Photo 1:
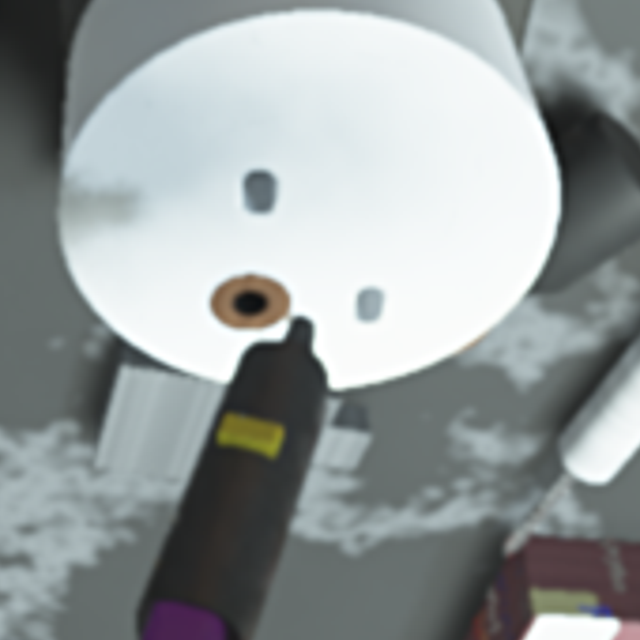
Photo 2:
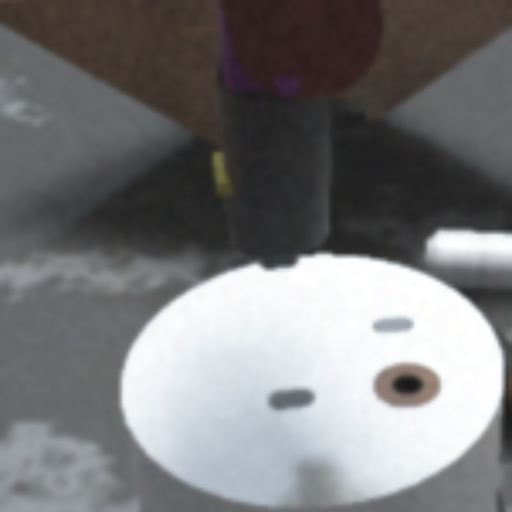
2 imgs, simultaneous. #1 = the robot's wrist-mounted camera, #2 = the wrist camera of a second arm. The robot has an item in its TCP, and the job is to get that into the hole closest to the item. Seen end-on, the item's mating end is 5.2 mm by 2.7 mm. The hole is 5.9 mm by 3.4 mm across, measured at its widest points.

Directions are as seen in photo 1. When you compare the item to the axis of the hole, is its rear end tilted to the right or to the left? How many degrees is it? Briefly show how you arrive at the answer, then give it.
Leading end at (302, 333)
30 mm back along its center line: (200, 613)
If it were straight, that would be at (329, 628)
The difference has a component of 127.9 px to the left
At about 13.77 px/mm, that's 127.9 / 13.77 = 9.3 mm
Its rear end leans asin(9.3 / 30) = 18° that way, so its leading end points to the right
So: 18° left
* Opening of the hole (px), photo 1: (259, 193)
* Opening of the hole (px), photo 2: (291, 398)
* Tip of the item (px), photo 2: (279, 261)
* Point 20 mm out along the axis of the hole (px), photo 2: (282, 270)
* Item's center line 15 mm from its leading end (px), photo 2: (277, 182)
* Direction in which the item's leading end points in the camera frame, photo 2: [-0.10, 0.61, 0.78]
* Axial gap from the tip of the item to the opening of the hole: 19.4 mm
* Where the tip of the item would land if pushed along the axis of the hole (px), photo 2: (287, 384)
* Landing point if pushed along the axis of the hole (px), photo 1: (287, 193)

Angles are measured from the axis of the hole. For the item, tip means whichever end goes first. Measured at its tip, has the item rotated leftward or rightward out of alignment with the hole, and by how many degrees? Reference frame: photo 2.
Leftward, 2°
